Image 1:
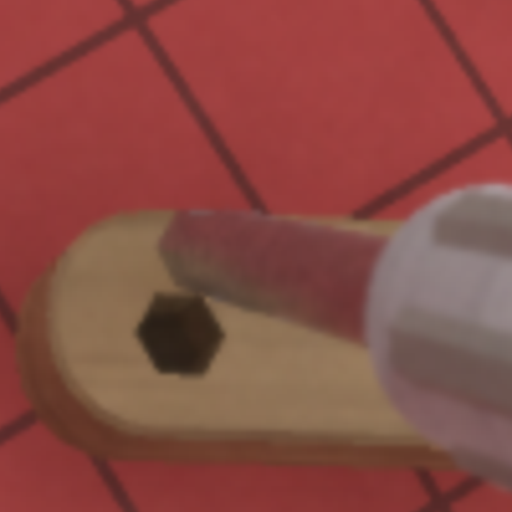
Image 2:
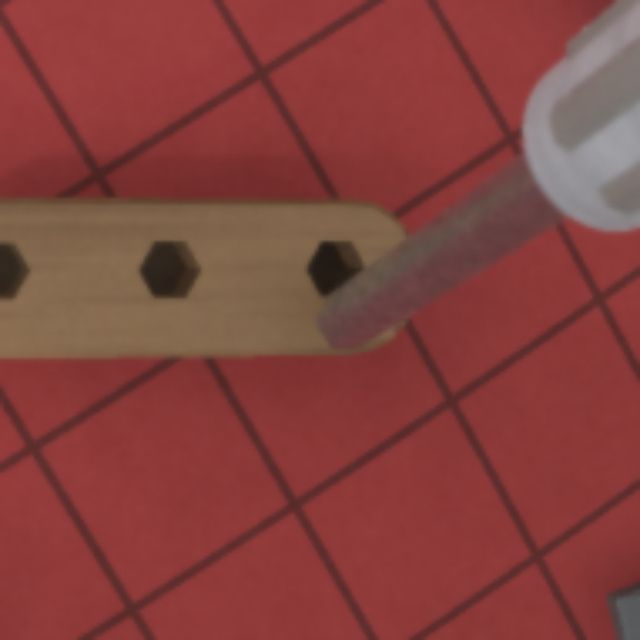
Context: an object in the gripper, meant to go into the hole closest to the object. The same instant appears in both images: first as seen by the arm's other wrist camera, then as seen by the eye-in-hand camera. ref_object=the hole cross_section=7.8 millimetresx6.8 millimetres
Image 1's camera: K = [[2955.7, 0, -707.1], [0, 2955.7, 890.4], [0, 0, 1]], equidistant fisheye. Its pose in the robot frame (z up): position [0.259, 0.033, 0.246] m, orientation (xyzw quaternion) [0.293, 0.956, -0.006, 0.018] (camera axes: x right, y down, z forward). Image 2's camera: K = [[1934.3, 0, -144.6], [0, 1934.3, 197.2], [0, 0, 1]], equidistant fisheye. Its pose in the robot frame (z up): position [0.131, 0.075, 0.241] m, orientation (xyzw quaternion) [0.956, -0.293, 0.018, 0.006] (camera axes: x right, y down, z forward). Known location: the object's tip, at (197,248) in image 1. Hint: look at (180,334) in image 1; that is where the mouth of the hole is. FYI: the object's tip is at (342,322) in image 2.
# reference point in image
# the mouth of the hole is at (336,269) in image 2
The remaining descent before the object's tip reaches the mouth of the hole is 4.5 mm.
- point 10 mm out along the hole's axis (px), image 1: (212,310)
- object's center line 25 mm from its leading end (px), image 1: (276,267)
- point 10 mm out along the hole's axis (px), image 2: (360,272)
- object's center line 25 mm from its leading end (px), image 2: (413,274)
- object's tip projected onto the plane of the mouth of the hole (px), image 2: (331,320)
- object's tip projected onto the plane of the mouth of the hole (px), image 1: (183,260)
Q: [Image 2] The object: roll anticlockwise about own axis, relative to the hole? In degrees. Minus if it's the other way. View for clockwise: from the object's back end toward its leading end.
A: 0.0
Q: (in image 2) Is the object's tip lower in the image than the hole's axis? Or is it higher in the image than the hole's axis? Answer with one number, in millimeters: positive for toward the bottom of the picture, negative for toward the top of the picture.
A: 6.2
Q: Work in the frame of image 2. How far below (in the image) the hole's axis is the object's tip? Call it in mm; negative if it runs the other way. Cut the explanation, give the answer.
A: 6.2
